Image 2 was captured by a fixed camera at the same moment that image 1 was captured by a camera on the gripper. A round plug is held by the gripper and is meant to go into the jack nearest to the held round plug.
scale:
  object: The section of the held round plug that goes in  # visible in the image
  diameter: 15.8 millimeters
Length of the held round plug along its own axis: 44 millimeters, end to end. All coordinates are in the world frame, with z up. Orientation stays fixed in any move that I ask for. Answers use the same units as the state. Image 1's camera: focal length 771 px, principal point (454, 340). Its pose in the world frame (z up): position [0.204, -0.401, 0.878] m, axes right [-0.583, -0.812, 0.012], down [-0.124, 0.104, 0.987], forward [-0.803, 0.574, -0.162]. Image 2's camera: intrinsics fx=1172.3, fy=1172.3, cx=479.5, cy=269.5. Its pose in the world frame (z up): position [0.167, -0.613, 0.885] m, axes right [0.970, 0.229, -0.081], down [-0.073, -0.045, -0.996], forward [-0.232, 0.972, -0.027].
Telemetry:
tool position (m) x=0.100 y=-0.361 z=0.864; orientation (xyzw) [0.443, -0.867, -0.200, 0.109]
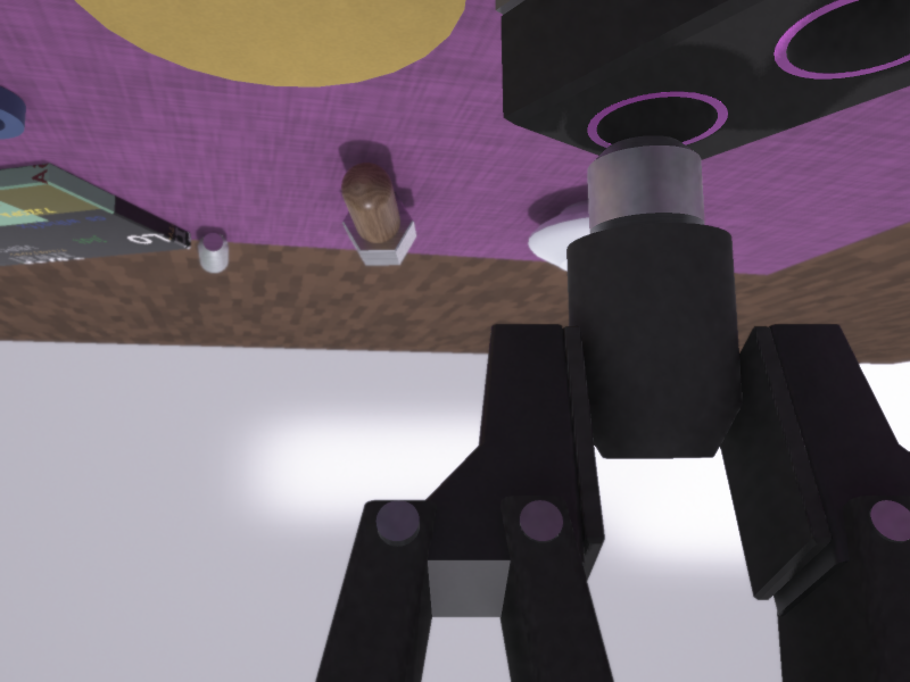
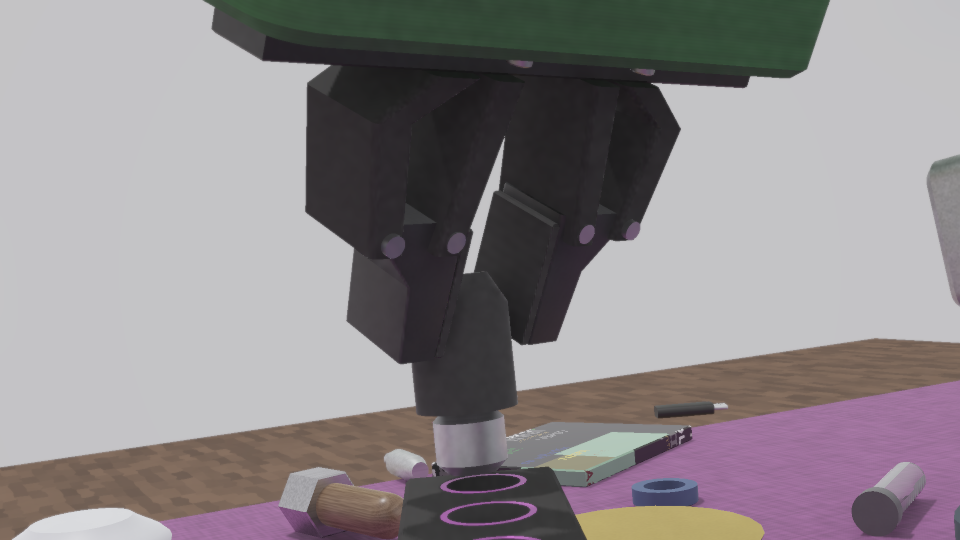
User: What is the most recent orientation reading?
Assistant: [0.443, -0.867, -0.200, 0.109]
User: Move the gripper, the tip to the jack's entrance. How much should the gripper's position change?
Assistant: x=0.003 y=-0.003 z=-0.002
